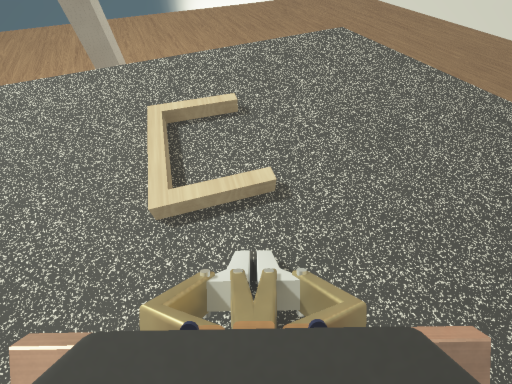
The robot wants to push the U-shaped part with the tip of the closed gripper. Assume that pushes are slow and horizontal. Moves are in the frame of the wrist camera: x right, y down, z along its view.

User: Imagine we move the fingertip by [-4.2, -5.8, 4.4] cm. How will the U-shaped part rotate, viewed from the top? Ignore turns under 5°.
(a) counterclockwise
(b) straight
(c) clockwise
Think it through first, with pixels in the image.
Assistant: The push goes from [253, 260] to [204, 176].
In the image, it goes mostly up.
The center of mass is at [187, 146].
The push's line passes through the center of mass.
Pushing up, through the center of mass, slides it with almost no turn.
Answer: b

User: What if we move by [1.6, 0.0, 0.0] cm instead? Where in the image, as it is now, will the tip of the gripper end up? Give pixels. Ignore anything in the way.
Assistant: [278, 260]

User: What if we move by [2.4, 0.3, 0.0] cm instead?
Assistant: [289, 266]

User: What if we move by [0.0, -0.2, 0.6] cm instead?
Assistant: [253, 254]

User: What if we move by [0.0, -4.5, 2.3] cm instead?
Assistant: [253, 191]
